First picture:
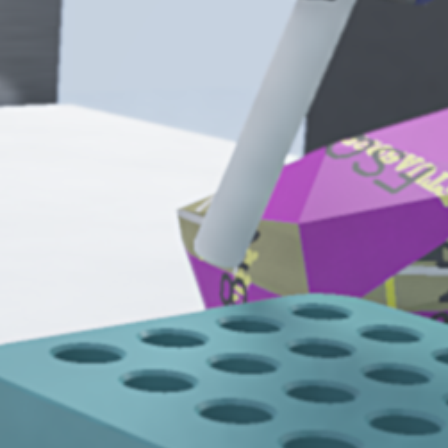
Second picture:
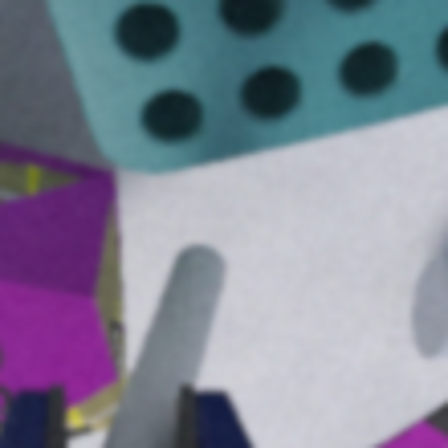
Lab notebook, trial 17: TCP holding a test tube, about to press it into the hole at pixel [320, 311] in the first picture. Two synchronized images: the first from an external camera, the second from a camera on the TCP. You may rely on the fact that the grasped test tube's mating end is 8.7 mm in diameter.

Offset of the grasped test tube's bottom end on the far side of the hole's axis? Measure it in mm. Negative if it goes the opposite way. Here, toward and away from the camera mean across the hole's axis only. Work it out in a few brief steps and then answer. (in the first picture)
The first picture: tip at [216, 256], hole at [320, 311]
The second picture: tip at [201, 265], hole at [173, 117]
Let g be the gap along the axis, d the offset away from the first picture's camera, and s the offset to the right in the first picture
s ≈ -17.5 mm
In the first picture it looks 7.9 mm out along the axis: 0.97 g + 0.25 d + 0.01 s = 7.9
In the second picture it looks 2.6 mm across the axis (right is positive): -0.56 d - 0.83 s = 2.6
Solving: g = 2.8 mm, d = 21.3 mm
Answer: 21.3
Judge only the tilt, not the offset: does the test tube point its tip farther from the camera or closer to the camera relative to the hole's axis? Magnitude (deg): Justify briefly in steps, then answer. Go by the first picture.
If it were straight, the test tube would be seen about 77° from end-on
It's seen about 69° from end-on
Its back end leans 77 - 69 = 8° closer to the camera, so its tip points farther from the camera
Answer: 8° farther
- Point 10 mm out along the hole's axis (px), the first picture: [325, 249]
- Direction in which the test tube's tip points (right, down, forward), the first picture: [-0.40, 0.87, 0.28]
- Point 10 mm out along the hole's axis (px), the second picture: [176, 157]
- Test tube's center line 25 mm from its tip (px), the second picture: [176, 340]
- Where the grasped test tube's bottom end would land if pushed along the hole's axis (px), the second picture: [199, 253]
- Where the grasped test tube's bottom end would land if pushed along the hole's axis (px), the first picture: [215, 273]
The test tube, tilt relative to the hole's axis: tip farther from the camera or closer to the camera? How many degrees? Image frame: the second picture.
18° farther
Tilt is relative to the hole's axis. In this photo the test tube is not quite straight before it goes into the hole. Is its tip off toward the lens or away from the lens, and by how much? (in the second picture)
Away from the lens, 18°
